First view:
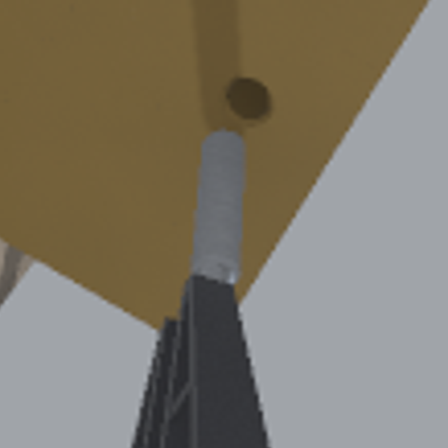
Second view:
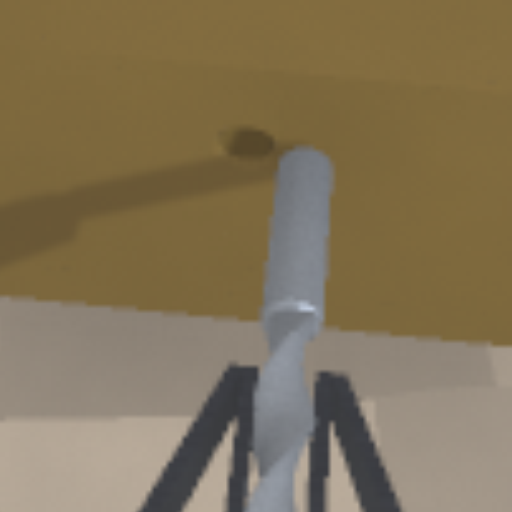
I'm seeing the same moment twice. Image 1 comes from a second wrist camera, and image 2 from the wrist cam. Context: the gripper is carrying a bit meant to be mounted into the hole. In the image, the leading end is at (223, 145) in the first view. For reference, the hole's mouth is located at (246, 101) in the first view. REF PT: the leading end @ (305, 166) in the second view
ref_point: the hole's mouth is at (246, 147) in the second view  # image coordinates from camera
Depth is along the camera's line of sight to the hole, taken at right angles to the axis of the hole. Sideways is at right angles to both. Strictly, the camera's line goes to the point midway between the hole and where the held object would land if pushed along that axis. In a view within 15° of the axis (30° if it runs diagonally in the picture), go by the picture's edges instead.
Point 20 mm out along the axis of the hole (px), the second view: (228, 278)
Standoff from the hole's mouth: 2.1 mm
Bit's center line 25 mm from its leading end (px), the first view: (216, 251)
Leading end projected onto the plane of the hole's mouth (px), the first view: (228, 139)
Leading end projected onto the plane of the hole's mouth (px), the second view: (306, 153)
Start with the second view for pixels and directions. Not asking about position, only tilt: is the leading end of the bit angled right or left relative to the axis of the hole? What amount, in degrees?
Left, 0.2 deg
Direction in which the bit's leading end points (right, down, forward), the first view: [0.06, -0.71, 0.71]
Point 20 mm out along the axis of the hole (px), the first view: (204, 161)
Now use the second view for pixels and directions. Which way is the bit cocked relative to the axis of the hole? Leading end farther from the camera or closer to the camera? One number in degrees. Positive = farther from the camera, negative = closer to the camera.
18.4
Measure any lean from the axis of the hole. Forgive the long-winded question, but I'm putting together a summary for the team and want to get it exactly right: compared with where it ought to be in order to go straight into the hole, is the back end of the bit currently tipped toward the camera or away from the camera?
Toward
